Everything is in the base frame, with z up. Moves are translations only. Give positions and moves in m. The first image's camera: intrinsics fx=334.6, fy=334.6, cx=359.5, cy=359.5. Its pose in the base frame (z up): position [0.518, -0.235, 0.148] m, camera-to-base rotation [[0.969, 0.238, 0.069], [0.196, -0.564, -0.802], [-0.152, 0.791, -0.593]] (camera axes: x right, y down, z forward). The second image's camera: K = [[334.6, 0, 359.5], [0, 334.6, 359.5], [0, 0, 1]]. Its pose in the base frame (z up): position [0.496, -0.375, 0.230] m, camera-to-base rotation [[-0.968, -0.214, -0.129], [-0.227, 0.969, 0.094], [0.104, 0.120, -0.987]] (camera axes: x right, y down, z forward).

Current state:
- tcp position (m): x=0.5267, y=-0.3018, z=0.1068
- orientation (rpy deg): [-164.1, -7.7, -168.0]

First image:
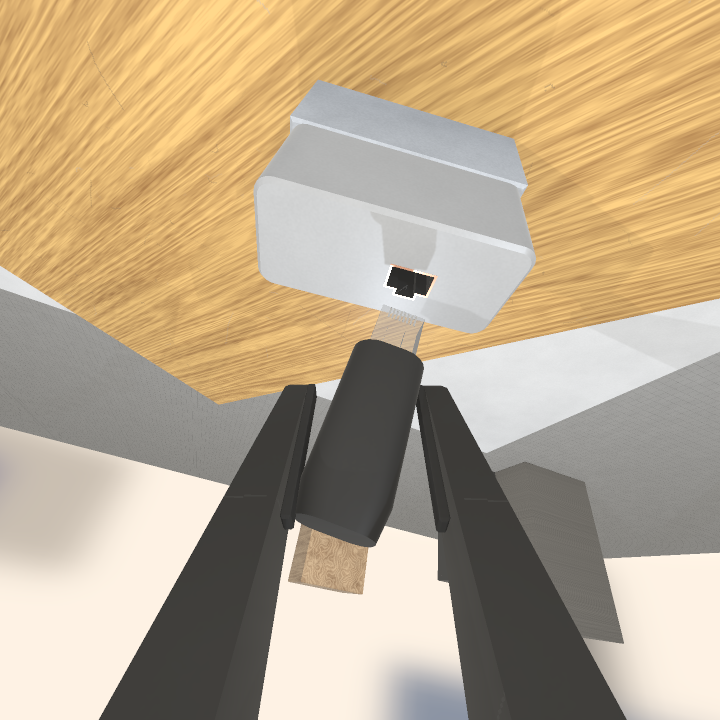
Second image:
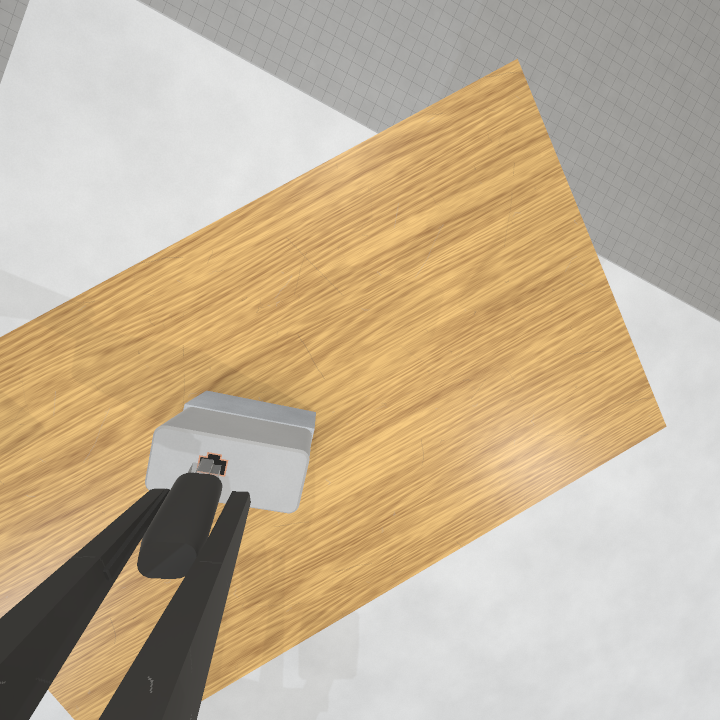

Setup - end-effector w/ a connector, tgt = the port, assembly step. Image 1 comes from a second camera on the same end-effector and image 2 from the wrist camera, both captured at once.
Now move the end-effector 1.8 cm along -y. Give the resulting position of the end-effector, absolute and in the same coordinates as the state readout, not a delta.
x=0.5267, y=-0.3198, z=0.1068
